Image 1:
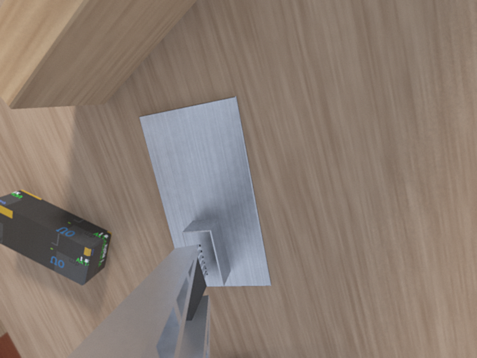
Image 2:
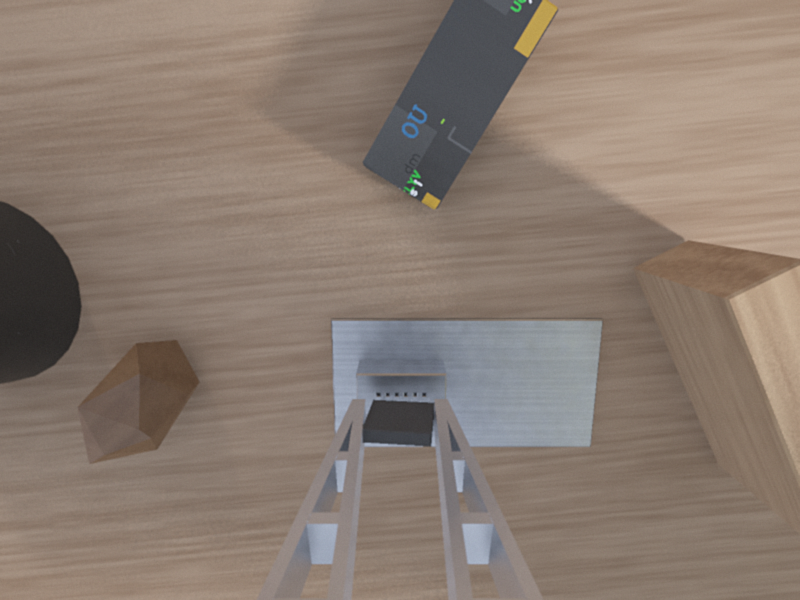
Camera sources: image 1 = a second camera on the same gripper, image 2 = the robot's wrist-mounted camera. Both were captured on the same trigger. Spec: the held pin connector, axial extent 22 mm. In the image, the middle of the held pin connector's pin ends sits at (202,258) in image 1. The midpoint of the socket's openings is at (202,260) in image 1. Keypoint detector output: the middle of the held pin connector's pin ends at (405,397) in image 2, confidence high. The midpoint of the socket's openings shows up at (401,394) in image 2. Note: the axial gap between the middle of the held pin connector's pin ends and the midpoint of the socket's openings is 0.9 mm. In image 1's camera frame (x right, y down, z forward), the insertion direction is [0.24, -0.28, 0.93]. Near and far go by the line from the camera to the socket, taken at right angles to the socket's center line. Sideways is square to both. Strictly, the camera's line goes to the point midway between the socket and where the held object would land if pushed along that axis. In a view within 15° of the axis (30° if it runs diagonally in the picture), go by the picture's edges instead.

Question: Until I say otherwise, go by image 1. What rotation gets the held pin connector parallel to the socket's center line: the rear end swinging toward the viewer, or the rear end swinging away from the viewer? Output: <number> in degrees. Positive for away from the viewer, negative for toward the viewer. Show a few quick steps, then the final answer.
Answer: Tip at (202,258)
10 mm back along its center line: (193,276)
If it were straight, that would be at (192,273)
The difference has a component of 1.7 px away from the viewer
At about 2.2 px/mm, that's 1.7 / 2.2 = 0.8 mm
Its rear end leans asin(0.8 / 10) = 5° that way, so its tip points toward the viewer
=> -5

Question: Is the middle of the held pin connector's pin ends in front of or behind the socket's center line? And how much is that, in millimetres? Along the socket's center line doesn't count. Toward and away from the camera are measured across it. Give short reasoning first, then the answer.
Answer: Image 1: tip at (202,258), socket at (202,260)
Image 2: tip at (405,397), socket at (401,394)
Let g be the gap along the axis, d the offset away from image 1's camera, and s the offset to the right in image 1
s ≈ -0.5 mm
In image 1 it looks -0.4 mm out along the axis: 0.62 g + 0.78 d = -0.4
In image 2 it looks 0.8 mm out along the axis: 0.41 g - 0.61 d + 0.68 s = 0.8
Solving: g = 0.9 mm, d = -1.2 mm
=> in front, 1.2 mm
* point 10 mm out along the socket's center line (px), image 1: (193,275)
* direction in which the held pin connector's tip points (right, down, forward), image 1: [0.21, -0.38, 0.90]
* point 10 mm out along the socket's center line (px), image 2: (401,410)
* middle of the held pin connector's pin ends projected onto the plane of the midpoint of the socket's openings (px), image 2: (405,396)
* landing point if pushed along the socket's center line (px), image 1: (203,257)
